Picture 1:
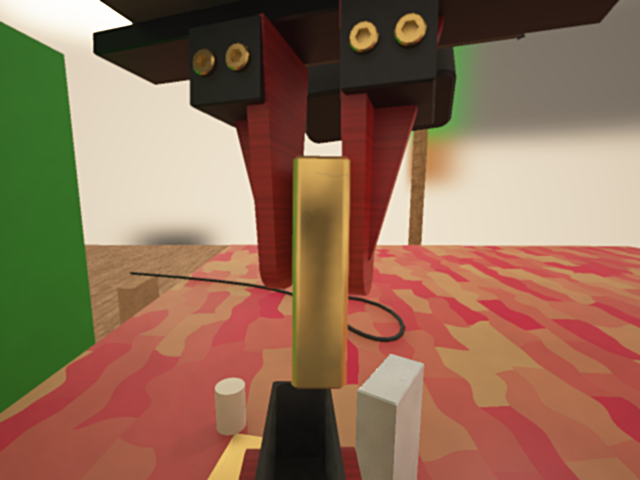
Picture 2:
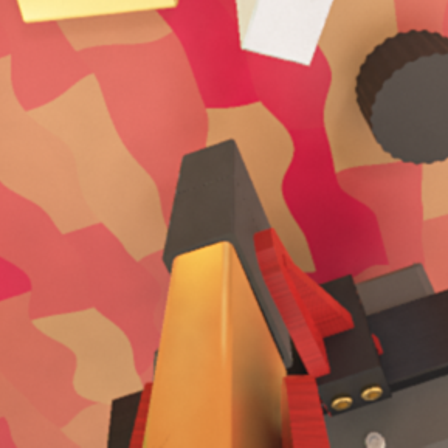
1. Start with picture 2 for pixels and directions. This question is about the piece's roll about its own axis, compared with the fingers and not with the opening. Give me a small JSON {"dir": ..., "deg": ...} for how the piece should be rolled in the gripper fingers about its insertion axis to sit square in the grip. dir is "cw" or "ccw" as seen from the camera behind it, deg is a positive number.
{"dir": "cw", "deg": 20}

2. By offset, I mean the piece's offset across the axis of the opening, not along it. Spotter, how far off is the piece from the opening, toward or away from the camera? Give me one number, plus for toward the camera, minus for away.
+9.6 mm

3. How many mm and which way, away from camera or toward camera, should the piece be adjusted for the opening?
9.6 mm away from the camera.
